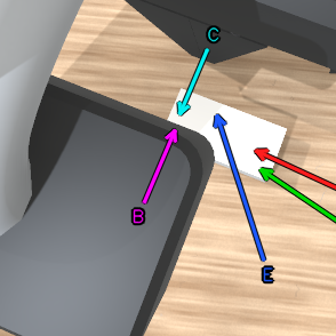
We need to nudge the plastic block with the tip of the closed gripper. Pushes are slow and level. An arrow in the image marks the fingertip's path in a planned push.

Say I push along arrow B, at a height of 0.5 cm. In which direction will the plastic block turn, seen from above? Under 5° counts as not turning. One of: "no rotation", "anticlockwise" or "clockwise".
clockwise
